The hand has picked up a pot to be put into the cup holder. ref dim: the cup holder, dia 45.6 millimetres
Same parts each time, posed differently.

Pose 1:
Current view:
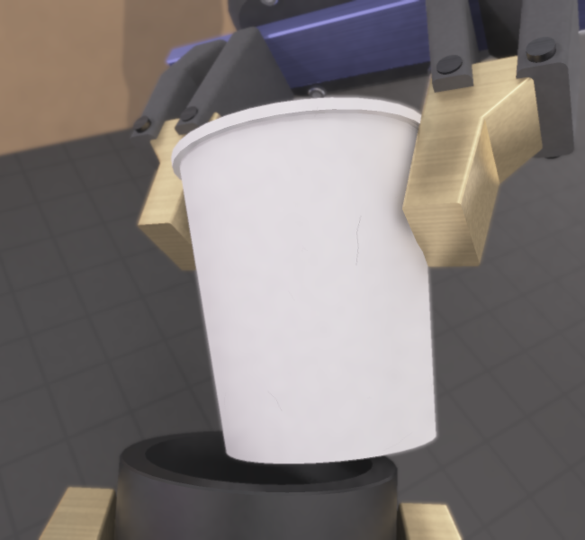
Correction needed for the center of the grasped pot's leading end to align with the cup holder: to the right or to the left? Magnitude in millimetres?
14 mm left
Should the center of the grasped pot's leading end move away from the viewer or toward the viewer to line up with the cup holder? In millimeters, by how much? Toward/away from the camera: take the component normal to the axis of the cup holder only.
5 mm away

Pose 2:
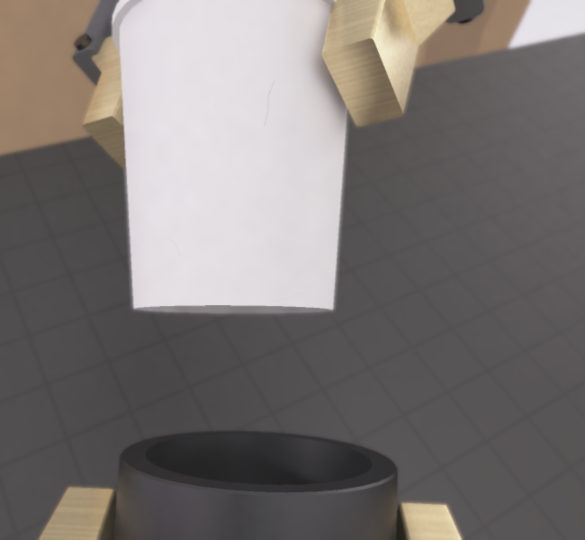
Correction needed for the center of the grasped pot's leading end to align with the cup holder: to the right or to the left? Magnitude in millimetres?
6 mm right
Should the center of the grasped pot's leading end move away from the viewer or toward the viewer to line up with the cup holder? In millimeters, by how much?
3 mm away

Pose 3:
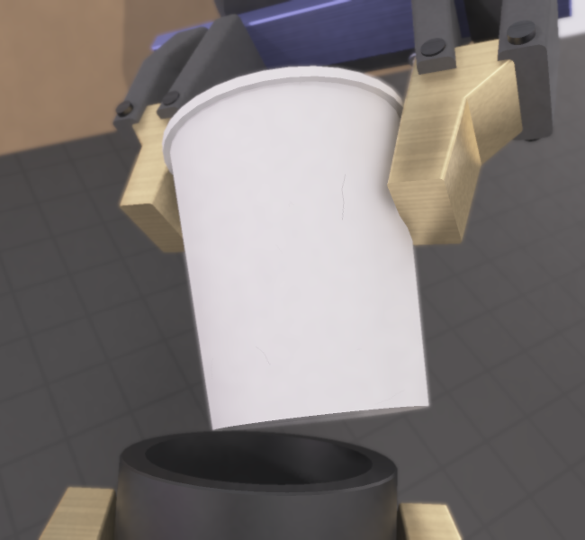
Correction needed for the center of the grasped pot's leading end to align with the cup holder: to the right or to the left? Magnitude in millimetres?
12 mm left
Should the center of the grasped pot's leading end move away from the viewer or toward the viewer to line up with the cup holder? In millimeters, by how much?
10 mm away

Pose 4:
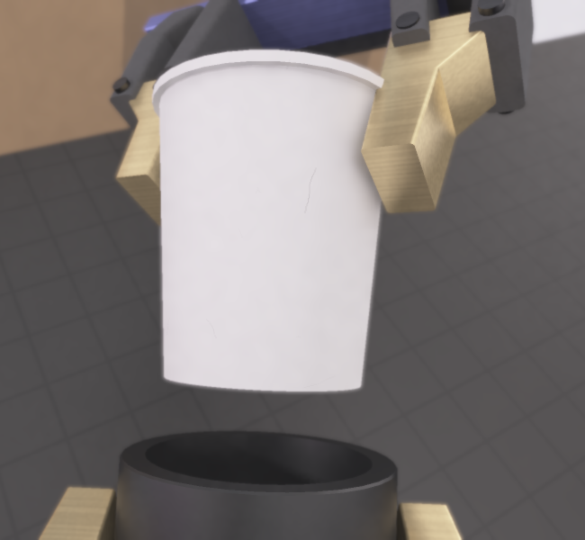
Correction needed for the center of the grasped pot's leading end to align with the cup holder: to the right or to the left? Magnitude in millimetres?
0 mm
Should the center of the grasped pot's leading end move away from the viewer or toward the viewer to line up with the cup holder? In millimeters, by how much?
0 mm

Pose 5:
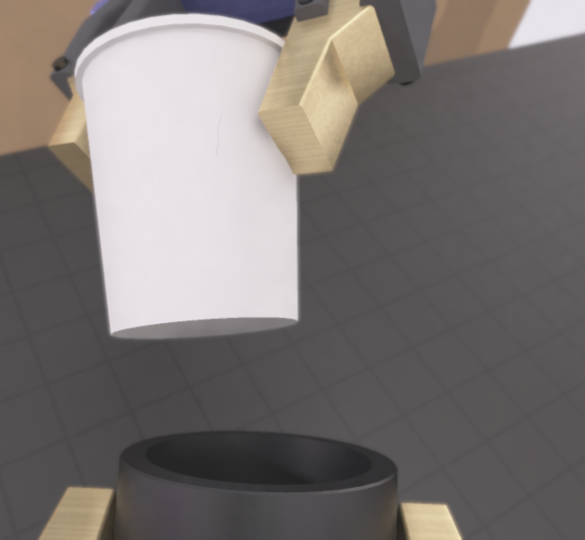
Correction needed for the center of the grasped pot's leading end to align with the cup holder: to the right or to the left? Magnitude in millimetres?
12 mm right
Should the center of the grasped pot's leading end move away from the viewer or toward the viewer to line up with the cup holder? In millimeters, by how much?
6 mm toward

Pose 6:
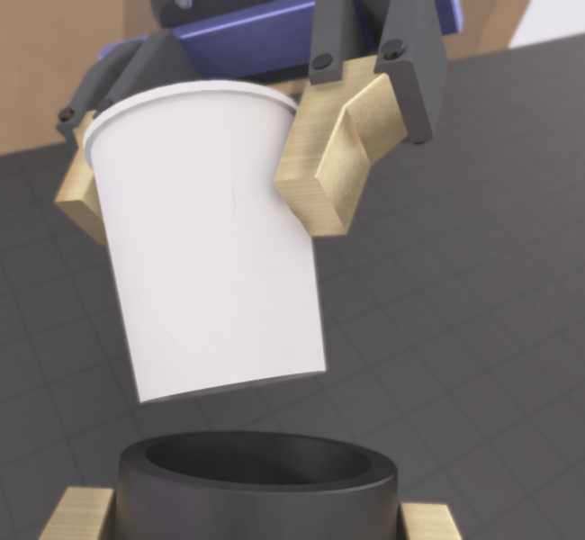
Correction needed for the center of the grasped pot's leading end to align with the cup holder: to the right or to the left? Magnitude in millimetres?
6 mm right
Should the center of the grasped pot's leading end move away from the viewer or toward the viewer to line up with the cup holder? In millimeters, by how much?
6 mm toward
